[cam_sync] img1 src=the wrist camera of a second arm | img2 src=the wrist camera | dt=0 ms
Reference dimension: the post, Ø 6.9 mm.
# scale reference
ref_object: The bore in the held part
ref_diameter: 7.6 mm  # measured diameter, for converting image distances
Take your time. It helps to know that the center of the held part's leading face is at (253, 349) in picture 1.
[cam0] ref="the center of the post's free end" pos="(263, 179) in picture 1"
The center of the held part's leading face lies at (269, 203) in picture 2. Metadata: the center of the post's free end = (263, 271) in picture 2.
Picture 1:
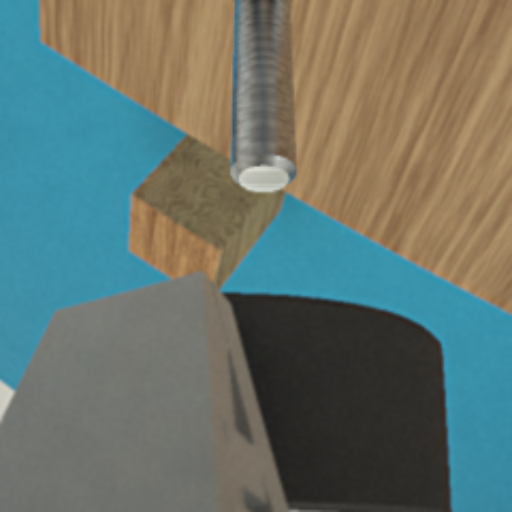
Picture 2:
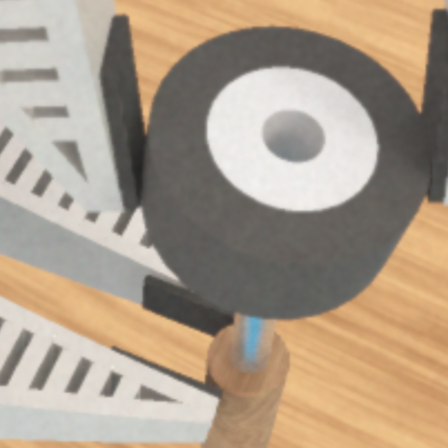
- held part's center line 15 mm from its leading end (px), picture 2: (292, 139)
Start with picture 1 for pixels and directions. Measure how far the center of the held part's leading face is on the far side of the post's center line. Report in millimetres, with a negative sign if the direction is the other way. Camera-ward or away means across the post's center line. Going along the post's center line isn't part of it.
-0.5
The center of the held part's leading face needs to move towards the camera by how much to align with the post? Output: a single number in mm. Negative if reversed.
-0.5
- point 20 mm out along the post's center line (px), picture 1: (265, 361)
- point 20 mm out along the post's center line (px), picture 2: (277, 194)
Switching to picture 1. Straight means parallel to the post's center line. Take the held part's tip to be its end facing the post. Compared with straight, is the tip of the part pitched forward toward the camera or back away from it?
The tip is pitched forward toward the camera.
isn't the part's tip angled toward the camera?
yes
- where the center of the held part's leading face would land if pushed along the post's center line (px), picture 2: (258, 275)
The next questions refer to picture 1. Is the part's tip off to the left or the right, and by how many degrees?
The right, 1.9°
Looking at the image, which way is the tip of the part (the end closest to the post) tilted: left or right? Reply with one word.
right
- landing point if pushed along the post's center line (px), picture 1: (252, 176)
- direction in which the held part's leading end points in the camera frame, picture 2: [-0.20, 0.51, 0.83]
